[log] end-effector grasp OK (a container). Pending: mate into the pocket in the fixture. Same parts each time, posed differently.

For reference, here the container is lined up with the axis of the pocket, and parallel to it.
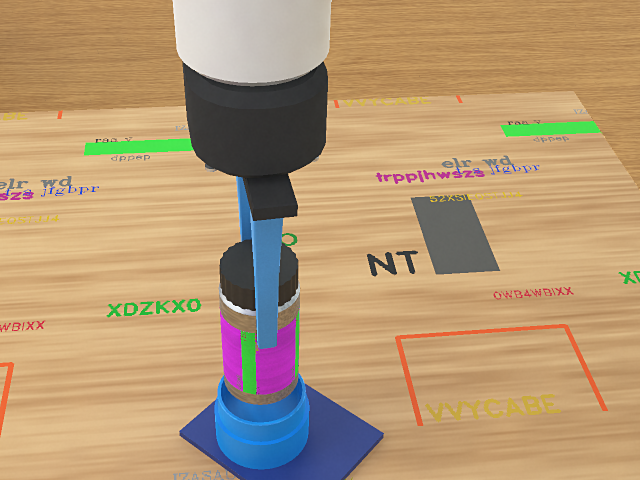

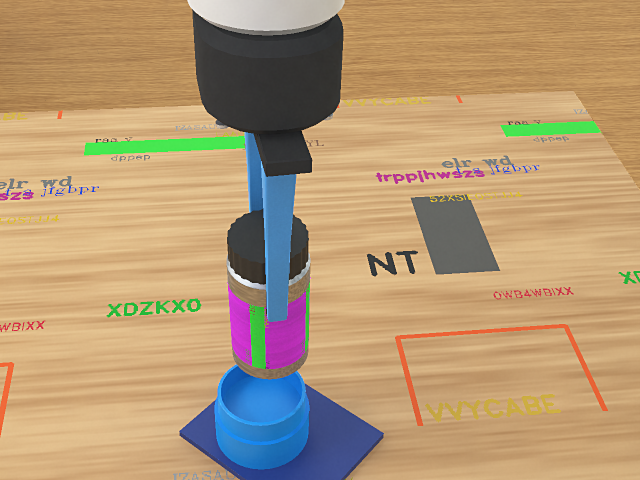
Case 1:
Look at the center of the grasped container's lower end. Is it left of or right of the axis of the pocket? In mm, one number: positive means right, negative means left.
4.5

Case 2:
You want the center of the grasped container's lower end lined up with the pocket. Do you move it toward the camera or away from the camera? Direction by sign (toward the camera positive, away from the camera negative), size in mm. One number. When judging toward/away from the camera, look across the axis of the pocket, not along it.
0.9

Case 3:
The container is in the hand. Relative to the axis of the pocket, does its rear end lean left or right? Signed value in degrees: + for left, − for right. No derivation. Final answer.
0.5

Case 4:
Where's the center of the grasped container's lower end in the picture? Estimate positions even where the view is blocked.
(270, 352)

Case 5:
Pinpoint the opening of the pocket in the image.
(261, 389)

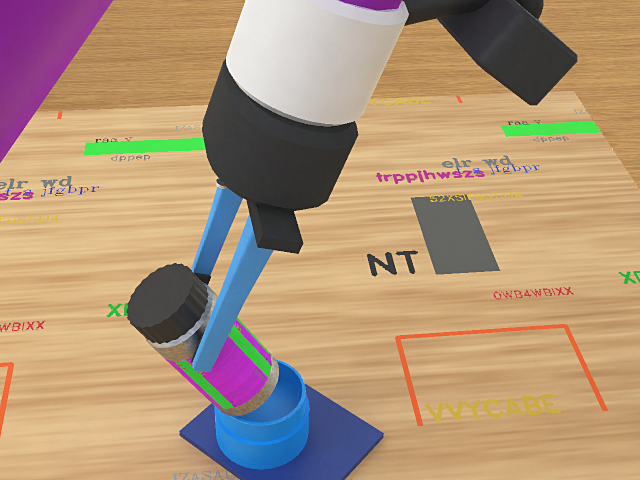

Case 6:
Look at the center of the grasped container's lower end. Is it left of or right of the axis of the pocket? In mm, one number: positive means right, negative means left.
-6.2

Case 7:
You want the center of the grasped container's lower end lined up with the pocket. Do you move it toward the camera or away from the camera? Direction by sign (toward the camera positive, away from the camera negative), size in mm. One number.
-3.6

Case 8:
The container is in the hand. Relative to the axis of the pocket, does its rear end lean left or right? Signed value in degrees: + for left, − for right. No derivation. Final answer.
29.6

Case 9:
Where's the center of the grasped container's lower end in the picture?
(248, 385)

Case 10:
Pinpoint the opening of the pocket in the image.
(261, 389)

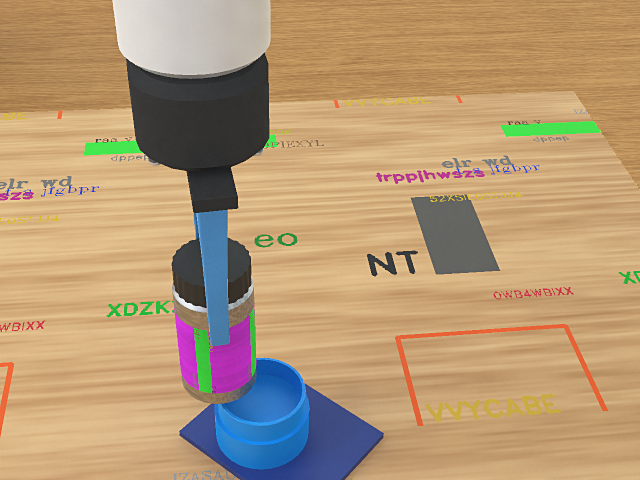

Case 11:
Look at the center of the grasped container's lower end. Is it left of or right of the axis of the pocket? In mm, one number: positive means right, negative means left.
-19.9

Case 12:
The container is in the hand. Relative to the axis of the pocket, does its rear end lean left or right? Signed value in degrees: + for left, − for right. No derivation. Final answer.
0.2

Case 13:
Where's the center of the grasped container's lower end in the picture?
(219, 378)

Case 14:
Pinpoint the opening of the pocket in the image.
(261, 389)

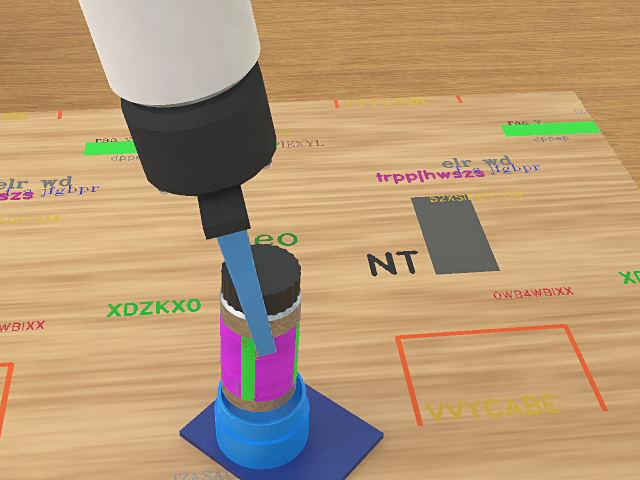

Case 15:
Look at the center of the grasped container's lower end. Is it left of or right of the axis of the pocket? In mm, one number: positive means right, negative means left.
-1.3

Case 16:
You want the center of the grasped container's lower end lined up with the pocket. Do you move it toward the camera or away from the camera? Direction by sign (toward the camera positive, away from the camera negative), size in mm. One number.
-4.3

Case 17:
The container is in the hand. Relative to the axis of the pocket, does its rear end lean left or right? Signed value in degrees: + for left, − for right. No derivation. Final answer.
-1.7

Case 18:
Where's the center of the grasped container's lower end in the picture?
(258, 385)

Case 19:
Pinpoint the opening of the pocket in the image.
(261, 389)

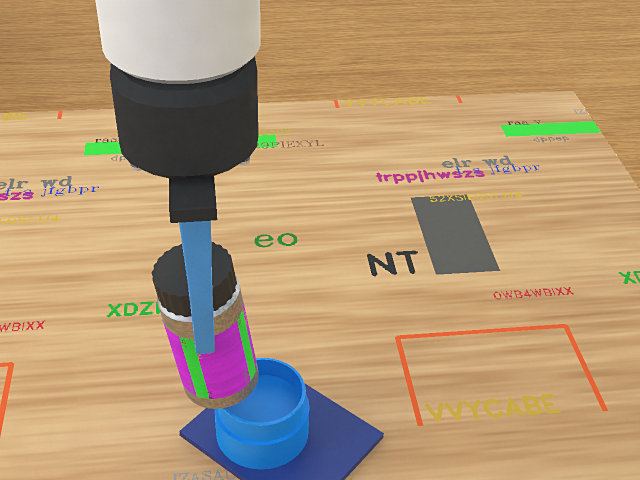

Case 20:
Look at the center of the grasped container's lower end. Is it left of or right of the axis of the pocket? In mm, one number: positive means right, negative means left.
-18.7

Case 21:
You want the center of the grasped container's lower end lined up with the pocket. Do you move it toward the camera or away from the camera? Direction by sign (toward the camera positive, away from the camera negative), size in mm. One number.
-4.4

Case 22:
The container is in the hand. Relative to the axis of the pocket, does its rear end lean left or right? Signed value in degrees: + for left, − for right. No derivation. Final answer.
7.3

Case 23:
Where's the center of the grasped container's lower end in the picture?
(221, 380)

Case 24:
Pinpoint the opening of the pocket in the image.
(261, 389)

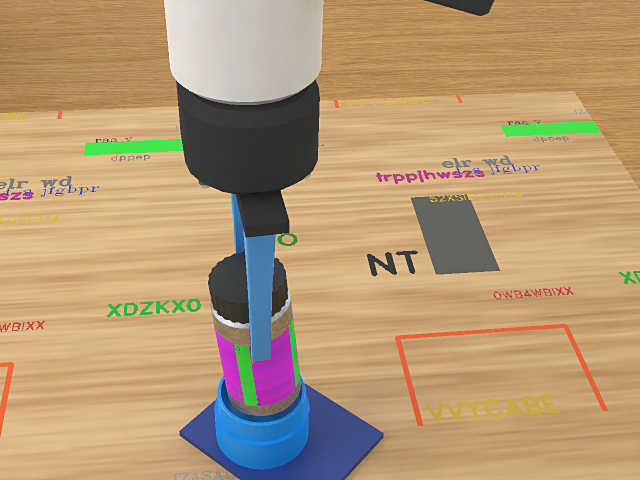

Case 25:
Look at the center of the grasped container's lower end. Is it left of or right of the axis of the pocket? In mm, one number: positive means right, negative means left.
1.4

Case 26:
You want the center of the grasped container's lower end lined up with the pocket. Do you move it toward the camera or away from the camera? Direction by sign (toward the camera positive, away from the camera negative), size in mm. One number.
-1.3

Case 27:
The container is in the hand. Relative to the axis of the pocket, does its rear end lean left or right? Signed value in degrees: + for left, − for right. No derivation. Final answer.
5.3

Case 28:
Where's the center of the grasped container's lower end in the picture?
(264, 389)

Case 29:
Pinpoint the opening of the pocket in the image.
(261, 389)

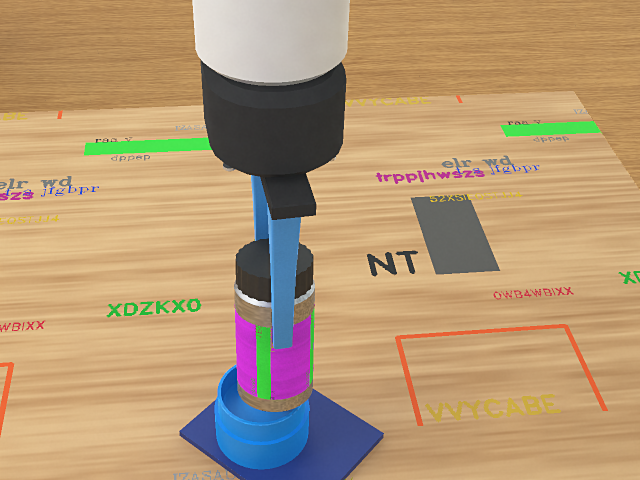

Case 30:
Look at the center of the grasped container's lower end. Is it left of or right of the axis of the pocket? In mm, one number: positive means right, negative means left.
6.5

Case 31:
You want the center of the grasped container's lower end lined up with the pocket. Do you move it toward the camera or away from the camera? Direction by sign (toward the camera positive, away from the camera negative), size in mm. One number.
-7.4

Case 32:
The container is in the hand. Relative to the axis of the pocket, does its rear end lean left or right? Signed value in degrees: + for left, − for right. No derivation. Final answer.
-0.1

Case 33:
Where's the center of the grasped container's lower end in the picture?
(275, 389)

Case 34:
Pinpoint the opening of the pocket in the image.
(261, 389)
